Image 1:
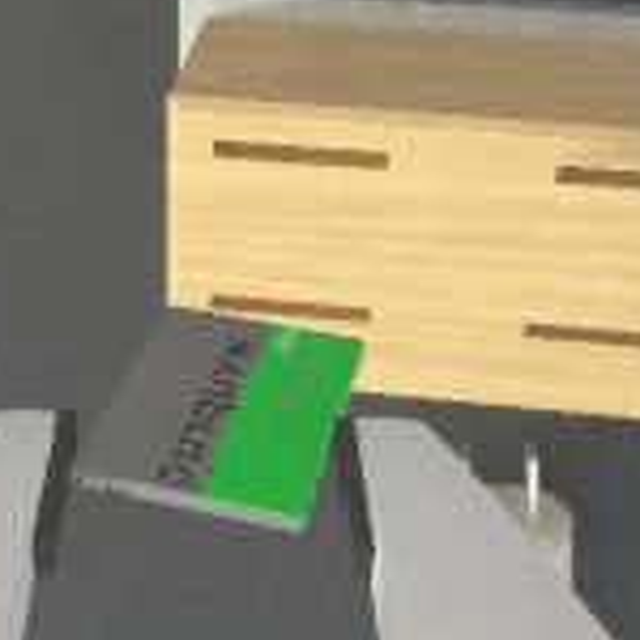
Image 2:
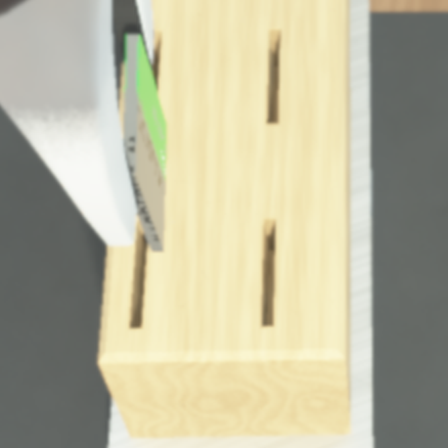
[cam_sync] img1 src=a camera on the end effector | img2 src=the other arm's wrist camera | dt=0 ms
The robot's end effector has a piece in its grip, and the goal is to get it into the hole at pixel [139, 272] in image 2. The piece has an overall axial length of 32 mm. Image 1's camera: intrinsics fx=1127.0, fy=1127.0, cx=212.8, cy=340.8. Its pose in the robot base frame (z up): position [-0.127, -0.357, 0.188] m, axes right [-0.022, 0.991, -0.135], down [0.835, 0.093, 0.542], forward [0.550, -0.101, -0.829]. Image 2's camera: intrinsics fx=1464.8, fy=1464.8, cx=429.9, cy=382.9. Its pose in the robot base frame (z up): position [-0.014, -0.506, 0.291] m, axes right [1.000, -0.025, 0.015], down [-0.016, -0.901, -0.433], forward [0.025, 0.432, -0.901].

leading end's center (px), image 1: (266, 328)
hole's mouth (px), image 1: (300, 155)
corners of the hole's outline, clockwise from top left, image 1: (213, 140), (390, 153), (388, 170), (213, 156)
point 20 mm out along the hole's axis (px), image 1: (289, 220)
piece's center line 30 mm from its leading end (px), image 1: (188, 487)
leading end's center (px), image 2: (160, 188)
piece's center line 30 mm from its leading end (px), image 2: (132, 109)
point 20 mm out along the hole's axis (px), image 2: (121, 217)
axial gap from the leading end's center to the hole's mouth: 31.3 mm
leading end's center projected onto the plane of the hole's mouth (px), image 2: (184, 278)
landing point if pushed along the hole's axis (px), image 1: (287, 211)

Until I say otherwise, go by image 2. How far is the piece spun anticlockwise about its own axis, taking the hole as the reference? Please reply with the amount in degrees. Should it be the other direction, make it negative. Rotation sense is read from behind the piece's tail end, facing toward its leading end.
0

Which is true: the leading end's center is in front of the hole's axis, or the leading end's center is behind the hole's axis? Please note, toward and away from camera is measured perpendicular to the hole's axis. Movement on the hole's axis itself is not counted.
in front

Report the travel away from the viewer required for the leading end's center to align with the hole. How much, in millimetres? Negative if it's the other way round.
+3.9

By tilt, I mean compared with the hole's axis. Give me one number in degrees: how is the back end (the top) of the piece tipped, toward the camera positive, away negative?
+9°

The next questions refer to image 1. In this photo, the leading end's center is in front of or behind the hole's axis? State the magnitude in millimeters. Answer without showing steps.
behind, 8.9 mm

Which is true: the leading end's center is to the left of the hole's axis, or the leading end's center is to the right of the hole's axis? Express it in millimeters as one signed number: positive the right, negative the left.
-0.5
